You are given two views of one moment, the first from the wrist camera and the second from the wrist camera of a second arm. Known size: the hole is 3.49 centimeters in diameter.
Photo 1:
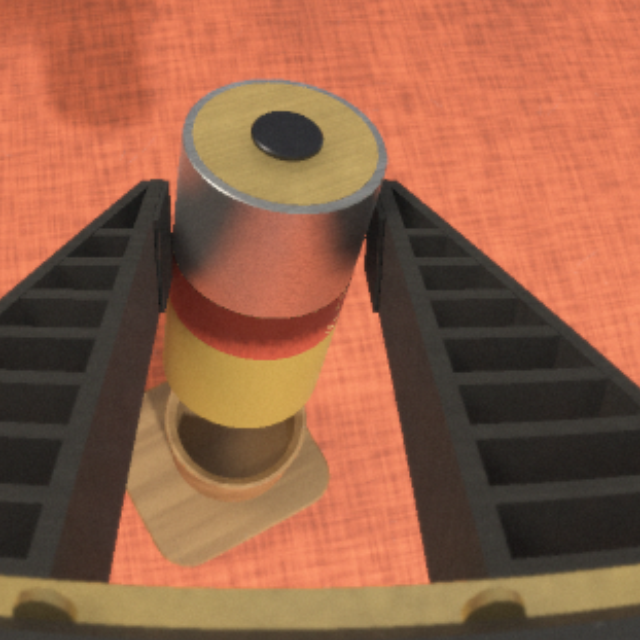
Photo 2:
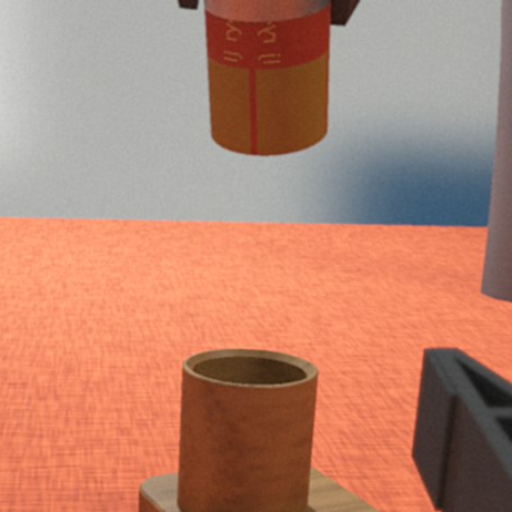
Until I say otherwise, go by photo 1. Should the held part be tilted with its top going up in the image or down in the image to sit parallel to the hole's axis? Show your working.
Leading end at [240, 362]
50 mm back along its center line: [276, 189]
If it were straight, that would be at [254, 281]
The difference has a component of 101.2 px up in the image
At about 5.74 px/mm, that's 101.2 / 5.74 = 17.6 mm
Its top leans asin(17.6 / 50) = 21° that way, so its leading end points down in the image
Final answer: Down
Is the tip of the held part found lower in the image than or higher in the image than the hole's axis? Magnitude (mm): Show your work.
Leading end at [240, 362], hole at [235, 418]
Gap along the axis ≈ 69.2 mm
Pushed straight in, it lands at [231, 420]
Its miss has a component of 2.4 px down in the image
Scale that way ≈ 3.36 px/mm
Offset = 2.4 / 3.36 = 0.7 mm
Final answer: 0.7 mm lower
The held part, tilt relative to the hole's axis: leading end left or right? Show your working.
Leading end at [240, 362]
50 mm back along its center line: [276, 189]
If it were straight, that would be at [254, 281]
The difference has a component of 23.3 px right
At about 6.24 px/mm, that's 23.3 / 6.24 = 3.7 mm
Its top leans asin(3.7 / 50) = 4° that way, so its leading end points left
Final answer: Left
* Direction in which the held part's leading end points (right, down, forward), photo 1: [-0.14, 0.70, 0.70]
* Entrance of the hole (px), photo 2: [250, 365]
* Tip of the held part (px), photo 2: [268, 131]
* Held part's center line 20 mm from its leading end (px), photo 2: [267, 61]
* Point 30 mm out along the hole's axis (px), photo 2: [256, 268]
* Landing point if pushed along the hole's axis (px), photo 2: [254, 365]
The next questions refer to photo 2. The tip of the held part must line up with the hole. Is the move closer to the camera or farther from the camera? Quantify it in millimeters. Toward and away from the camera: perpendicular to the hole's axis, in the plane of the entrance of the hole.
0.7 mm closer
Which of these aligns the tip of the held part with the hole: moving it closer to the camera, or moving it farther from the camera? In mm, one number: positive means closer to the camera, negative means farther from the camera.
0.7
